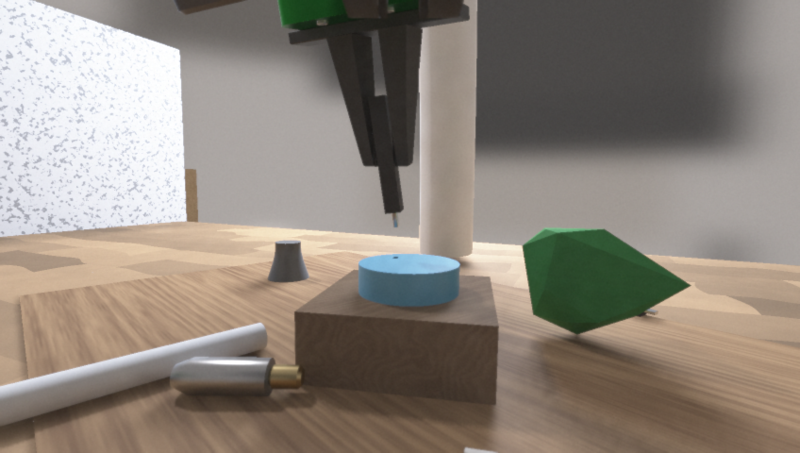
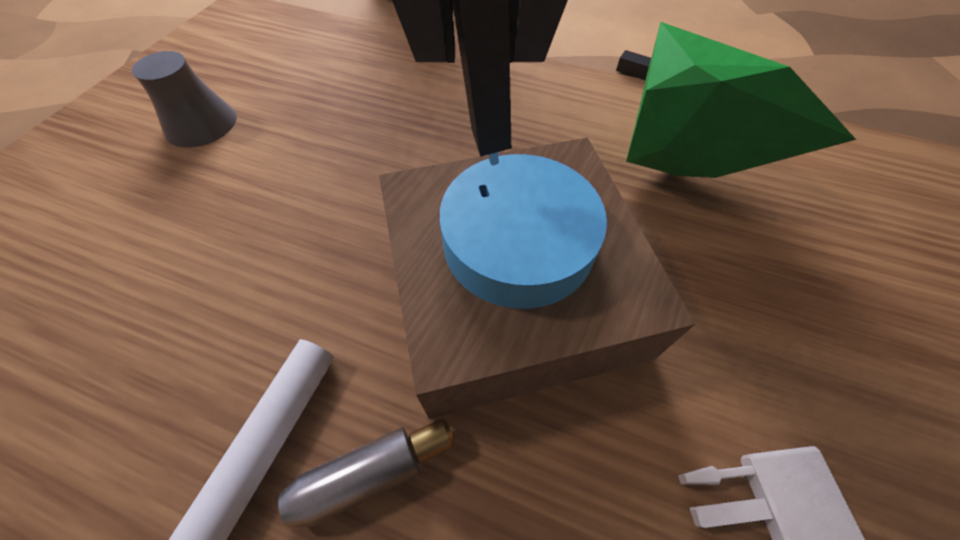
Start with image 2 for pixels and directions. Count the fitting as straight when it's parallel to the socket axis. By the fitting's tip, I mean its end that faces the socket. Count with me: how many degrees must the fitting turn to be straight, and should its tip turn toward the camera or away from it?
9 degrees, toward the camera.
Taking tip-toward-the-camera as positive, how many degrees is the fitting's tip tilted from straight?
-9 degrees
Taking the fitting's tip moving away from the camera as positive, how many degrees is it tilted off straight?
9°
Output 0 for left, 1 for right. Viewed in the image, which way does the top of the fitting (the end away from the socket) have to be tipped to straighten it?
1
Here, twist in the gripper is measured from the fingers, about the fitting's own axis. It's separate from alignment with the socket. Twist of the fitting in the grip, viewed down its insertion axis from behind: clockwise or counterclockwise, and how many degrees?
Counterclockwise 14°
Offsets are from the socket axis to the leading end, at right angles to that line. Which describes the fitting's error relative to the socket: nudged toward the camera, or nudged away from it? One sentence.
It's nudged toward the camera.
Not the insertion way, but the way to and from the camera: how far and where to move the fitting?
4.2 mm farther from the camera
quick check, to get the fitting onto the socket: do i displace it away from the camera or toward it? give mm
away from the camera, 4.2 mm
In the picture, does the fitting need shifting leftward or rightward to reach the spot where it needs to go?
It needs shifting leftward.
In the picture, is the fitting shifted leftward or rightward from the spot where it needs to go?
It's shifted rightward.
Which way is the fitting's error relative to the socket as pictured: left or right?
Right
